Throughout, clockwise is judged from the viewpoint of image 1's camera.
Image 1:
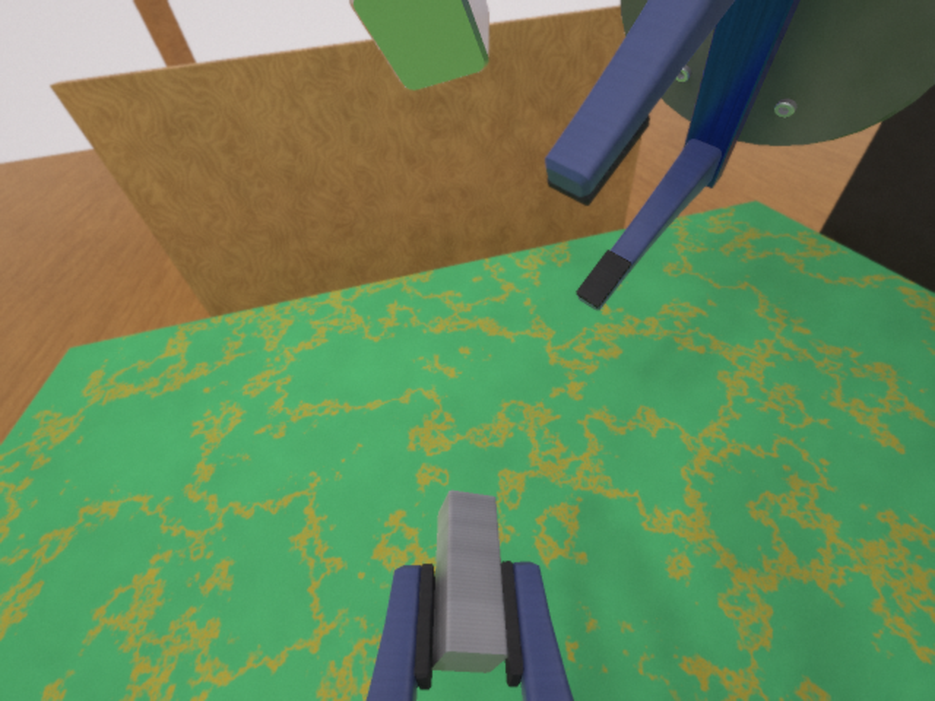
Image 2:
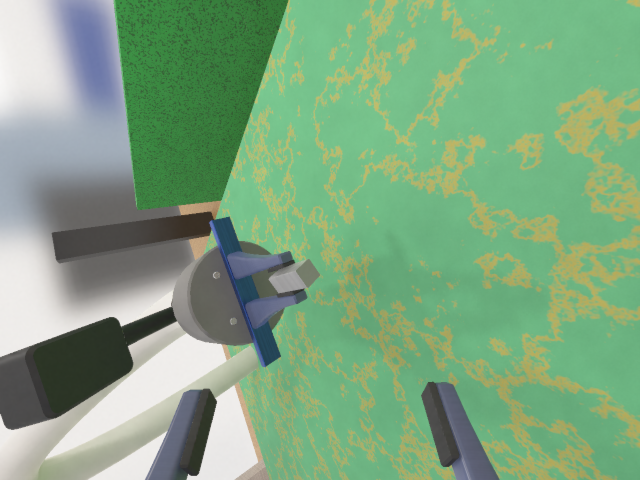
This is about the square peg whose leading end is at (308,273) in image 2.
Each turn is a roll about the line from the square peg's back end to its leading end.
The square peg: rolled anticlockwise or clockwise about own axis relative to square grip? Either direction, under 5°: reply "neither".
clockwise
